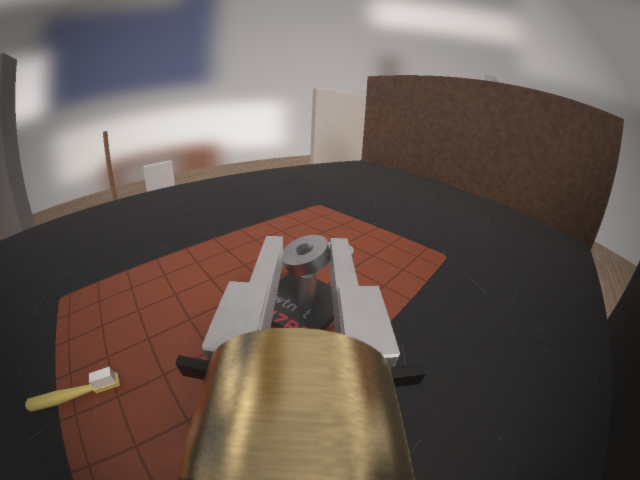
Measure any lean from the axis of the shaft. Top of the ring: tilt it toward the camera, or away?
Away
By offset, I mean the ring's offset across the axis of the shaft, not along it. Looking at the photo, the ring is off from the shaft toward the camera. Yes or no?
No
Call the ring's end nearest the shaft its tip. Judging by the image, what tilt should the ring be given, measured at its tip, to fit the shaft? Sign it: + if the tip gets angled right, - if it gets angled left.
-19°
